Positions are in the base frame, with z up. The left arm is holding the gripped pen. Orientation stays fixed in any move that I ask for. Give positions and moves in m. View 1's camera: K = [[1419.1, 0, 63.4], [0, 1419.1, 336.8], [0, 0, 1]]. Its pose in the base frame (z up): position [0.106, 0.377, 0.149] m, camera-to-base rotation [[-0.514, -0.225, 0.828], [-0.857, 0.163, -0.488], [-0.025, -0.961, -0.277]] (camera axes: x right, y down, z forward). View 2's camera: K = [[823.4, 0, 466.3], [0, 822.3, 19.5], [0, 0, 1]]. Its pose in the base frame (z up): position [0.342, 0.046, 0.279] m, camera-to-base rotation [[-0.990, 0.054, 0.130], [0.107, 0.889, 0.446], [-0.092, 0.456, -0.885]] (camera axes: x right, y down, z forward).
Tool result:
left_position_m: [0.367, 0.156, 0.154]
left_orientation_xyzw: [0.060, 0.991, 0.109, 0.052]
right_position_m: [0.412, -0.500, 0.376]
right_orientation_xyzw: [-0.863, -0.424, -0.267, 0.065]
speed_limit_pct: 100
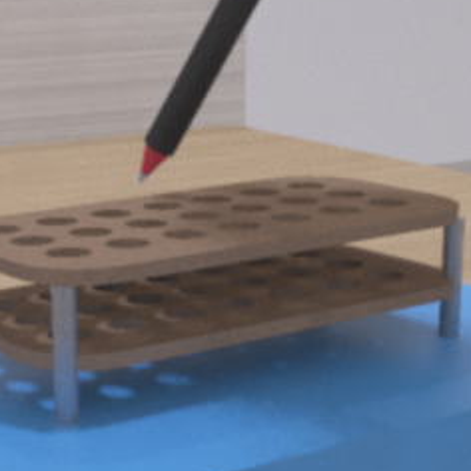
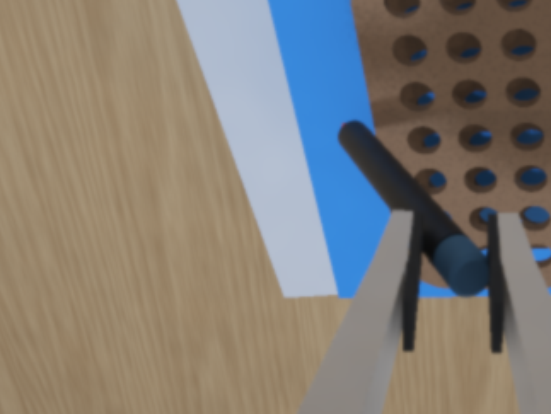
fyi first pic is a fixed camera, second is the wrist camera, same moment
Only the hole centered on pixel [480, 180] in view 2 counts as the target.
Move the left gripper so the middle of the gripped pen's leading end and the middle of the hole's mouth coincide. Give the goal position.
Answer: [0.330, 0.179, 0.152]
